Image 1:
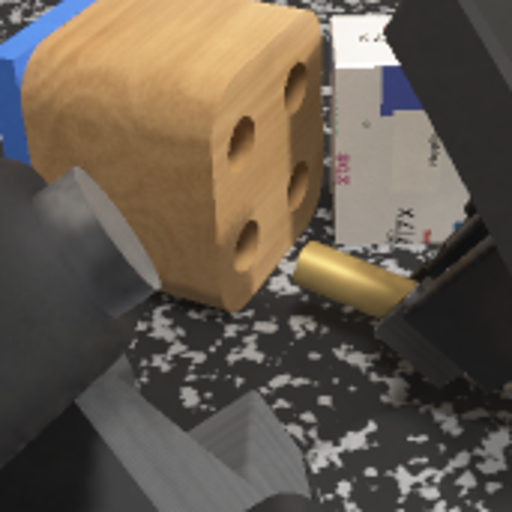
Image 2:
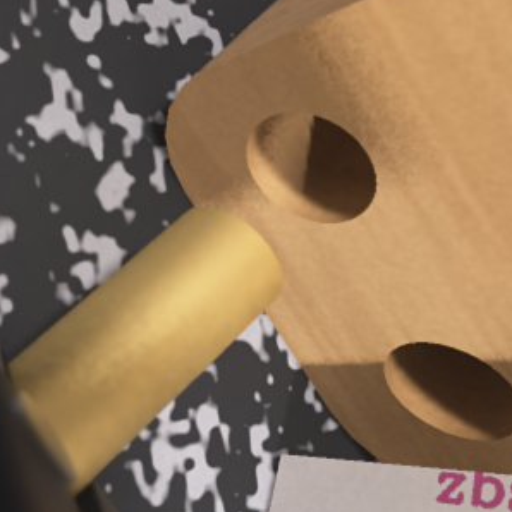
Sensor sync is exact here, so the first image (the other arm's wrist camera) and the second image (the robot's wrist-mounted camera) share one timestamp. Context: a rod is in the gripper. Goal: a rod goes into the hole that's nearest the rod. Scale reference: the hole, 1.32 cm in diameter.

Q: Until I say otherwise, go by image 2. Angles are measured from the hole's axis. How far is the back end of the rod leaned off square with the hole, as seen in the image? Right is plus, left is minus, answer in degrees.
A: -5°
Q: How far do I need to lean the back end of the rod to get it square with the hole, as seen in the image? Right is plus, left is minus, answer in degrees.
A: 5°
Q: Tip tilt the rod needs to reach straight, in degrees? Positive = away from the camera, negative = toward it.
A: +5°
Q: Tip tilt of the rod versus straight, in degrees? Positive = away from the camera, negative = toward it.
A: -5°
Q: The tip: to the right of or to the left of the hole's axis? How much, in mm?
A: 0.2 mm left
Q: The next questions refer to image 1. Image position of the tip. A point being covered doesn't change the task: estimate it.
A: (304, 262)
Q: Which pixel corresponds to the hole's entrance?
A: (247, 246)
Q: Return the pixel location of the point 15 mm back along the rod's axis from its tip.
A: (362, 285)
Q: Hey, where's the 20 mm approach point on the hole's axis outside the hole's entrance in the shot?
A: (324, 267)
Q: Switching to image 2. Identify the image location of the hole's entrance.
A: (308, 169)
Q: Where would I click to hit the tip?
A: (228, 256)
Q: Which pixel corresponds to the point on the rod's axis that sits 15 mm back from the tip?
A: (118, 357)
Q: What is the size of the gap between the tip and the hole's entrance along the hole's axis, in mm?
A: 15.1
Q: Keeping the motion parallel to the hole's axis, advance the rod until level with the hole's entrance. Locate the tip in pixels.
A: (306, 167)
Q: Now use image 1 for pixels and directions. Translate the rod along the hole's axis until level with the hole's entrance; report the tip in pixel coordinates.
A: (246, 247)
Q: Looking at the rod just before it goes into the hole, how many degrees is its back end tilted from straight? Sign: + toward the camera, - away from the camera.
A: -3°
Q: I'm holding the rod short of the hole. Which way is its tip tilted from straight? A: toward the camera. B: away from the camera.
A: A
